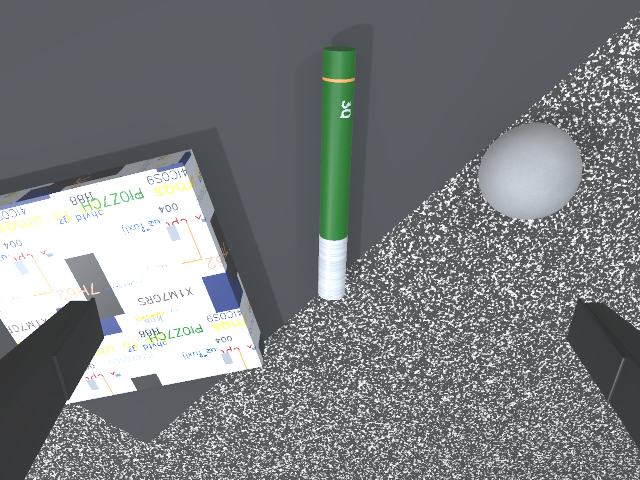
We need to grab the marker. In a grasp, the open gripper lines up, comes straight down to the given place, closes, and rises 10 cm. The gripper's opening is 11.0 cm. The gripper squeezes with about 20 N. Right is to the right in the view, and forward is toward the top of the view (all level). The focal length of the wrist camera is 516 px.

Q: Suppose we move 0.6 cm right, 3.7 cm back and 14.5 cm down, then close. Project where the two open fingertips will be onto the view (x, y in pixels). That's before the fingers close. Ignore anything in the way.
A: [231, 205] and [444, 206]

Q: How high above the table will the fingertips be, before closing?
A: 2.6 cm

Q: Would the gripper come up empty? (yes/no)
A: yes

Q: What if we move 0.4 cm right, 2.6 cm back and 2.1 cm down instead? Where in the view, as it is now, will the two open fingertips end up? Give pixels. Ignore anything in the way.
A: [158, 346] and [533, 347]

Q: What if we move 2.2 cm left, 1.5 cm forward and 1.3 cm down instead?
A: [16, 237] and [473, 239]

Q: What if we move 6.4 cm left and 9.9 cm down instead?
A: [31, 167] and [305, 169]

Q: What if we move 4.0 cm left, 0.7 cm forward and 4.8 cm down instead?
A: [23, 205] and [380, 207]

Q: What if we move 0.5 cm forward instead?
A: [95, 298] and [577, 300]

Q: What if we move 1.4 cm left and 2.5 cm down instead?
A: [83, 263] and [483, 264]
